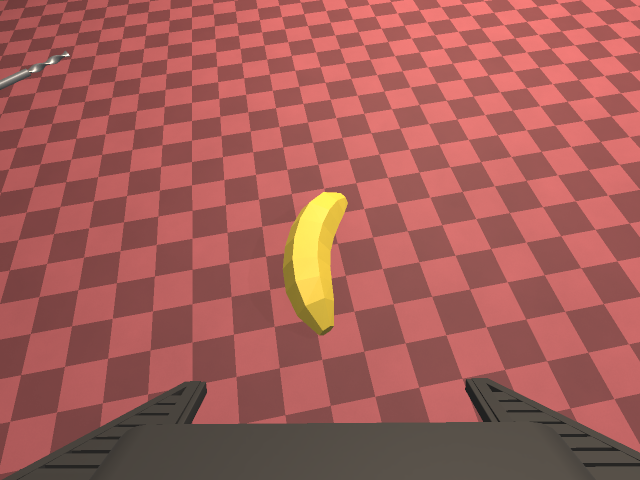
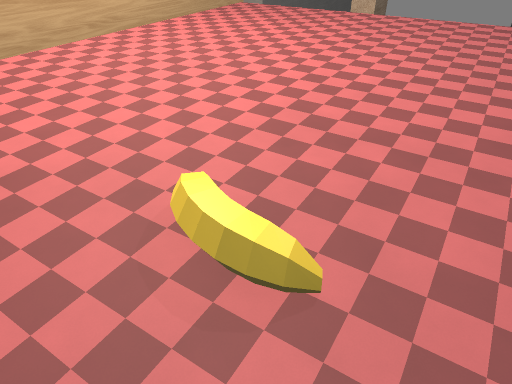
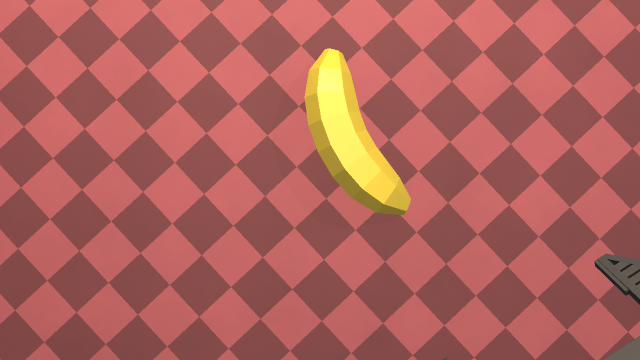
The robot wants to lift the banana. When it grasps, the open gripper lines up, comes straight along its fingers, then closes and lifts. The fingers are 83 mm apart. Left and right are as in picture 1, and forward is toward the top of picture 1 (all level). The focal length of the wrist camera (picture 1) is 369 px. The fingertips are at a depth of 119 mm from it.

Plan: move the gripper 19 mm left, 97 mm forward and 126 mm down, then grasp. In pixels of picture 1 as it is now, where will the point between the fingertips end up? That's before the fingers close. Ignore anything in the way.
(307, 279)

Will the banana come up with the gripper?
Yes
